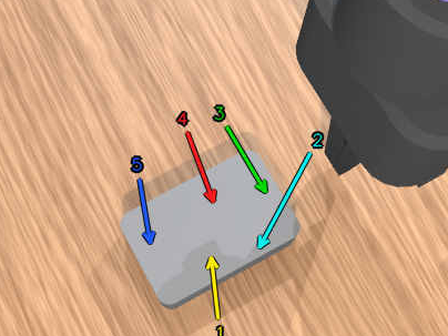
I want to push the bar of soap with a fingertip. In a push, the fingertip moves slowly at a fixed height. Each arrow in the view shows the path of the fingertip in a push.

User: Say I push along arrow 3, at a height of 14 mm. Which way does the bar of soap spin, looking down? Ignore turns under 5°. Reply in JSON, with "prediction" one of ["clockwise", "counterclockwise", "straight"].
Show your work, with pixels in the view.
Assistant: The push goes from (227, 127) to (265, 191).
In the view, it goes mostly down.
The center of mass is at (209, 230).
The push's line passes right of the center of mass.
Pushing down, right of the center of mass, turns it clockwise.
Answer: {"prediction": "clockwise"}
